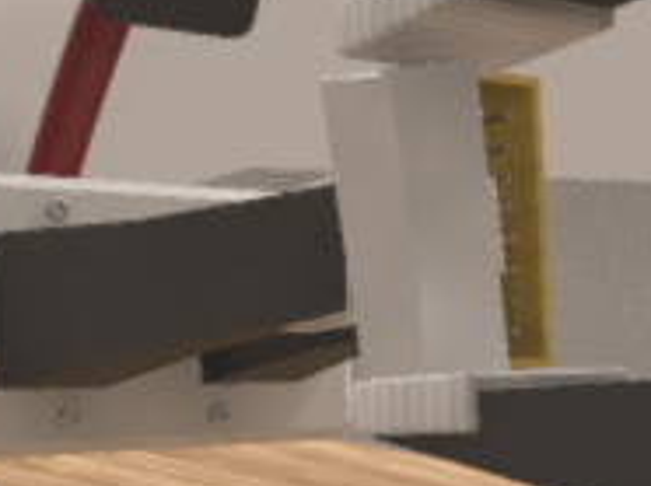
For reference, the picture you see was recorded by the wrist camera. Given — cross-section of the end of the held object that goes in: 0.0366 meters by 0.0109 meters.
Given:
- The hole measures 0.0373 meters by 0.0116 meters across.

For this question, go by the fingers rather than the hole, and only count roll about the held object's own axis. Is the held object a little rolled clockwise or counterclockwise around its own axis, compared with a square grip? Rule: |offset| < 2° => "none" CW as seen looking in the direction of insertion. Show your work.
Across its leading end, its midline runs from (358, 74) to (400, 372)
Square in the fingers, that would run from (389, 74) to (371, 377)
So it's rolled about 13° counterclockwise
Final answer: counterclockwise

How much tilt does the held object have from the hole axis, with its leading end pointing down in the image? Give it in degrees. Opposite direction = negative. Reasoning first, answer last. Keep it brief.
Leading end at (379, 228)
10 mm back along its center line: (425, 234)
If it were straight, that would be at (425, 216)
The difference has a component of 17.0 px down in the image
At about 8.75 px/mm, that's 17.0 / 8.75 = 1.9 mm
Its back end leans asin(1.9 / 10) = 11° that way, so its leading end points up in the image
Final answer: -11

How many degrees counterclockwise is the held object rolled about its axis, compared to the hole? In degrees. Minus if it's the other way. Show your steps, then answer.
Across its leading end, its midline runs from (358, 74) to (400, 372)
Matched to the hole, that would run from (389, 74) to (371, 377)
So it's rolled about 13° counterclockwise
Final answer: 13

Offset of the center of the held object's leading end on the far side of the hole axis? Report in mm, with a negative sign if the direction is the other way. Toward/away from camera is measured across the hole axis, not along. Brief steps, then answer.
Leading end at (379, 228), hole at (505, 220)
Gap along the axis ≈ 3.9 mm
Pushed straight in, it lands at (363, 233)
Its miss has a component of 140.5 px toward the camera
Scale that way ≈ 6.28 px/mm
Offset = 140.5 / 6.28 = 22.4 mm
Final answer: -22.4

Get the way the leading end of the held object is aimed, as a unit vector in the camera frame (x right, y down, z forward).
[-0.58, -0.20, 0.79]
